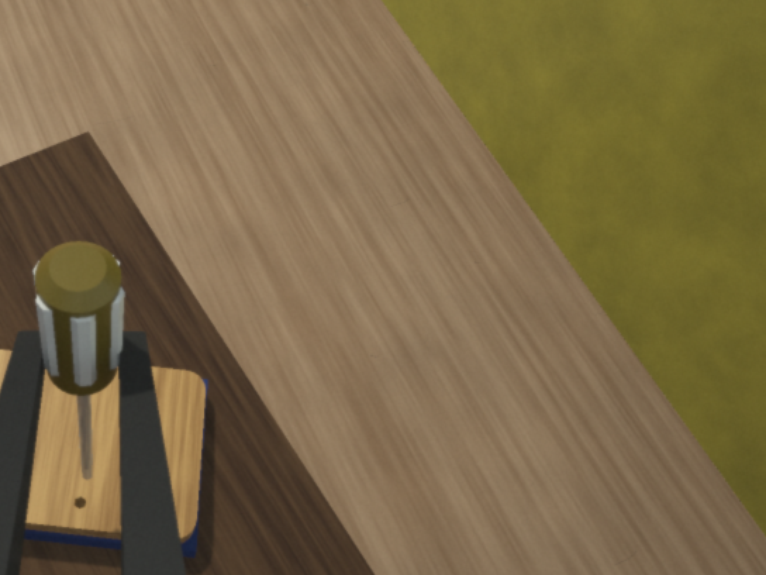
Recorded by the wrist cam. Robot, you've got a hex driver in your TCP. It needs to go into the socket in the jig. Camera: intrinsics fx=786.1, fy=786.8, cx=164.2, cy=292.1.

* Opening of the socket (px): [80, 502]
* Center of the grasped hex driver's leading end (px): [87, 474]
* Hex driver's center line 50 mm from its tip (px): [84, 410]
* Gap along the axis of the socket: 21 mm
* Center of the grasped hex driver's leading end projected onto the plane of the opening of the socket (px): [88, 495]
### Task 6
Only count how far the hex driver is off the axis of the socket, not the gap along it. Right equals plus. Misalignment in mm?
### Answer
3 mm
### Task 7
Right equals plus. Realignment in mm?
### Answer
-3 mm
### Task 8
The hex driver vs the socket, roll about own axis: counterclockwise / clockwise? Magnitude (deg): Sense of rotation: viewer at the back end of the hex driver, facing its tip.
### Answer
Unclear from this view: probably between 1° clockwise and 30° counterclockwise. I'd look again from closer, or from another side.
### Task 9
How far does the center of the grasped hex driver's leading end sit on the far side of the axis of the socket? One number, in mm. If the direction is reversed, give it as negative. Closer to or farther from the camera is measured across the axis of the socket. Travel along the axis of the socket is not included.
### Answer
2
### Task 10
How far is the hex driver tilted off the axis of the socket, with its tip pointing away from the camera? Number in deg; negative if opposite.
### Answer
0
